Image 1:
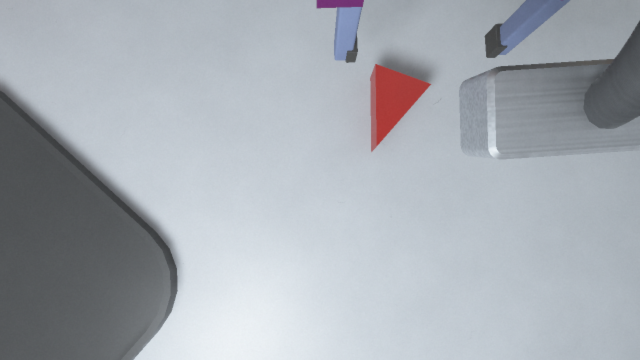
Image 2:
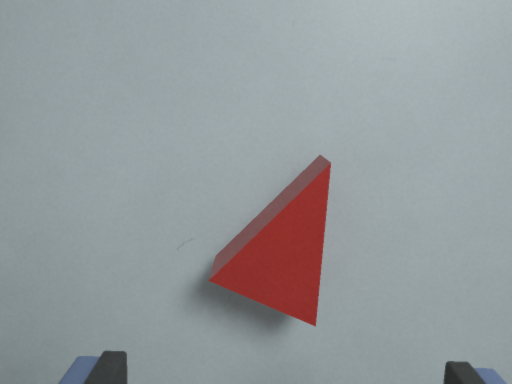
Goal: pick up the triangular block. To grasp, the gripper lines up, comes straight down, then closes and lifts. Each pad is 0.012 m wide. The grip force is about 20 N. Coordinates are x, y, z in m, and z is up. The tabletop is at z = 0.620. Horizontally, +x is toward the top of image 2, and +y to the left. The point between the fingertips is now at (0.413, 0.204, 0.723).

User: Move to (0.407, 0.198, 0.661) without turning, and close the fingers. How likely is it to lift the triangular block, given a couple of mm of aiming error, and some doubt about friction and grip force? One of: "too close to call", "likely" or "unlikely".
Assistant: unlikely

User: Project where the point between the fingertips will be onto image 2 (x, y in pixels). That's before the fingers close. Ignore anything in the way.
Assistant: (290, 304)
